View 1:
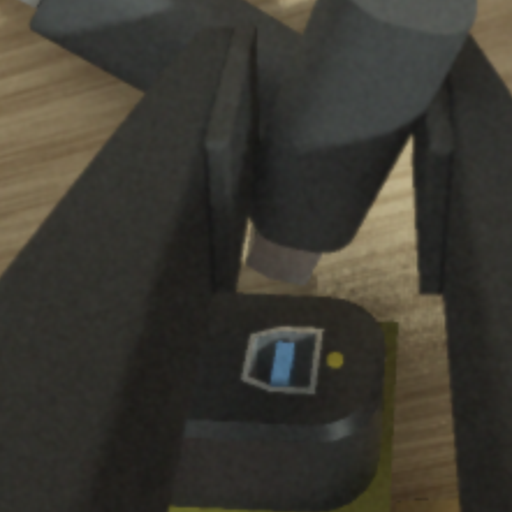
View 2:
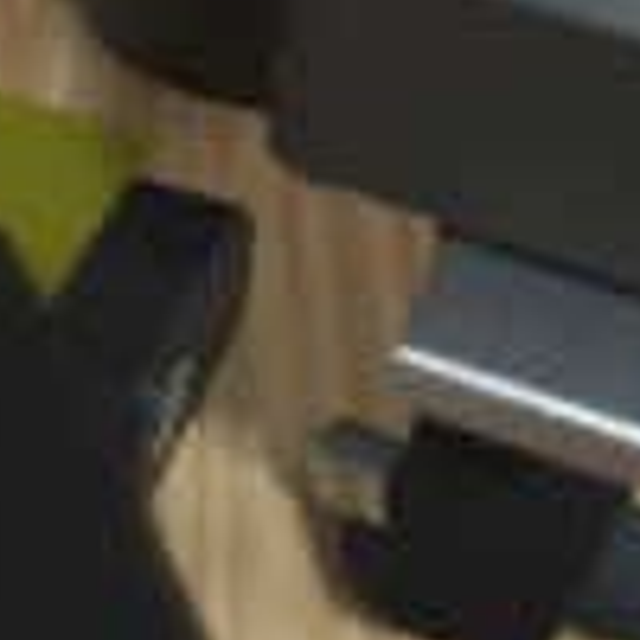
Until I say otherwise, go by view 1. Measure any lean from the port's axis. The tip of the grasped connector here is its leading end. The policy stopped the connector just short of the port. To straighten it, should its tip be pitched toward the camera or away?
Its tip should be pitched toward the camera.
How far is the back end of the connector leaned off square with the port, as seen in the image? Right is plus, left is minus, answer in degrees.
15°
